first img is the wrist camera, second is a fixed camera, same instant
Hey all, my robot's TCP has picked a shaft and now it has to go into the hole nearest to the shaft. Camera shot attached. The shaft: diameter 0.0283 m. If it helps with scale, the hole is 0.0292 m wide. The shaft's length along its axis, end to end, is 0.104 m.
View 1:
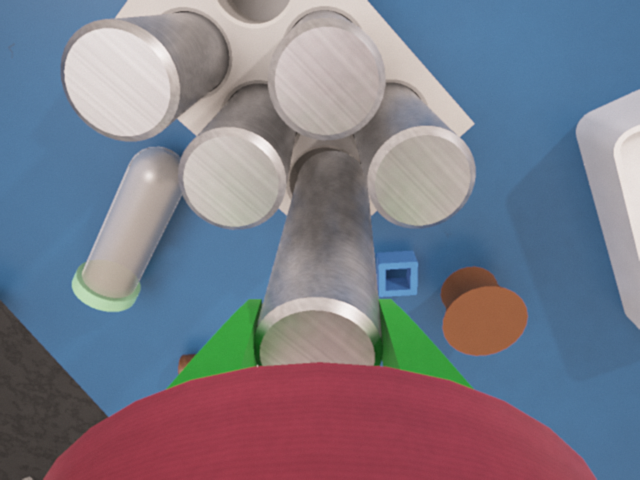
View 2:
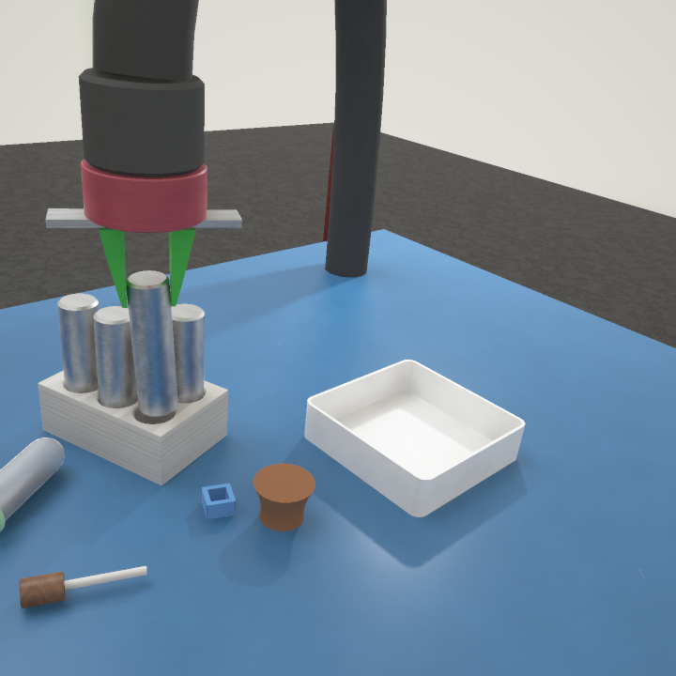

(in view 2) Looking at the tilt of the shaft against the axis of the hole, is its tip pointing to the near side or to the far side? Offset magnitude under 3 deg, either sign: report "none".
none
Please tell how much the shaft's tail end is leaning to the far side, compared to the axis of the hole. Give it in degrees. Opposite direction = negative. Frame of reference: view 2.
-1
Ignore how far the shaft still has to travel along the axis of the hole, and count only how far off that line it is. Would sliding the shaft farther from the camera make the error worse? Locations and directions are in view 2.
Yes
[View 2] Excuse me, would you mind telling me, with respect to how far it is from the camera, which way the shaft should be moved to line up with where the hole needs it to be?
Nearer the camera
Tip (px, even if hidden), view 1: (332, 183)
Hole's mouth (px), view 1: (324, 183)
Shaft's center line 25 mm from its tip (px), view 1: (330, 208)
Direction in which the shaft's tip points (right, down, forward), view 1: [0.05, -0.46, 0.89]
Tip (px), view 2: (158, 407)
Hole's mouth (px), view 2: (154, 412)
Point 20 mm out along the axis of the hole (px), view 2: (153, 388)
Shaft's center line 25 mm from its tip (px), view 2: (156, 378)
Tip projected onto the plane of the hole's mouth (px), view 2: (158, 411)
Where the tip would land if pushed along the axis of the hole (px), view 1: (332, 180)
